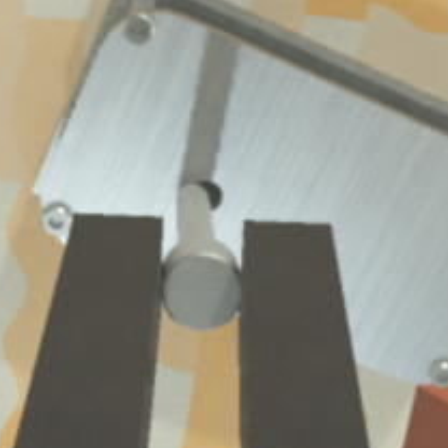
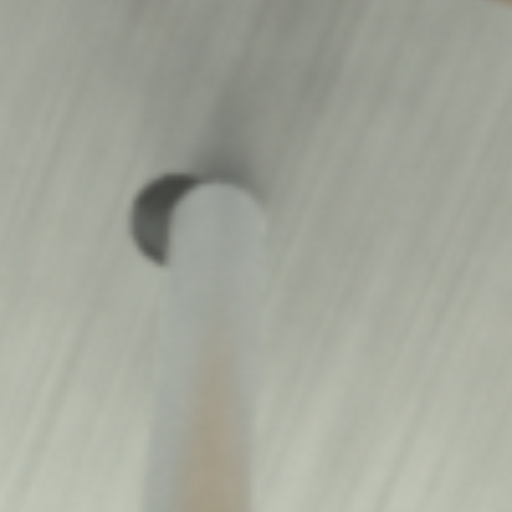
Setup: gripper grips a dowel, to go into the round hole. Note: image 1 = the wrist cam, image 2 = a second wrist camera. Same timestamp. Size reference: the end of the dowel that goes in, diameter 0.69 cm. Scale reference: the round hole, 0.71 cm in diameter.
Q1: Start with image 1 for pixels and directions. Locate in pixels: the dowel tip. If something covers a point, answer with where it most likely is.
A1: [192, 199]

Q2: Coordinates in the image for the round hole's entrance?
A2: [206, 196]

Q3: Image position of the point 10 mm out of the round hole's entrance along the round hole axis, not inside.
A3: [206, 214]

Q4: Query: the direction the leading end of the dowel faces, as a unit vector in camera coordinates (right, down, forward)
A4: [-0.09, -0.25, 0.96]

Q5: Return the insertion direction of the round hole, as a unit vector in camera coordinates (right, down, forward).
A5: [-0.05, -0.42, 0.91]

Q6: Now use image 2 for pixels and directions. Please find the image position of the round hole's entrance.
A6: [178, 221]

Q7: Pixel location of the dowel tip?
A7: [217, 223]

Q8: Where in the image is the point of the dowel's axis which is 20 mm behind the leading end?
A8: [208, 355]

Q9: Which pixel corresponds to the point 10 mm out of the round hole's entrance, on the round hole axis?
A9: [175, 260]

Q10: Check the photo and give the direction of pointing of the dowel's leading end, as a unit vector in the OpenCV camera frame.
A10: [0.02, -0.58, 0.81]

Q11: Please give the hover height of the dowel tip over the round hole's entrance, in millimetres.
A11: 1.6

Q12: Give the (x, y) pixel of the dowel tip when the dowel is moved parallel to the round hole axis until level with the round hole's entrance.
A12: [217, 217]

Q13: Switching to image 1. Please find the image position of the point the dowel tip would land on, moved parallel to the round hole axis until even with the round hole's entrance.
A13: [192, 197]

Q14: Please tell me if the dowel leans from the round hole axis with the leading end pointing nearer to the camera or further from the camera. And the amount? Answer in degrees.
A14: 10 degrees further

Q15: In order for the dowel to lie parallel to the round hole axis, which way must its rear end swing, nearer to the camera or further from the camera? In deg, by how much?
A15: 10 degrees further

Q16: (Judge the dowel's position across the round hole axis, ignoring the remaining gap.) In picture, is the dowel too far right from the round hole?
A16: No

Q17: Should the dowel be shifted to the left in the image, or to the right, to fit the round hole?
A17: It should be shifted to the right.

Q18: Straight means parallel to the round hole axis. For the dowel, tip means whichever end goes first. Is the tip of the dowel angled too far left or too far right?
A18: Too far left

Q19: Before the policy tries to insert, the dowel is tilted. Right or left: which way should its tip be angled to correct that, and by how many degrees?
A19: Right, 2 degrees

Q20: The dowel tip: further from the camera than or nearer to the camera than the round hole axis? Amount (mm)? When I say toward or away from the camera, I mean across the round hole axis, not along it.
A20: 0.2 mm further
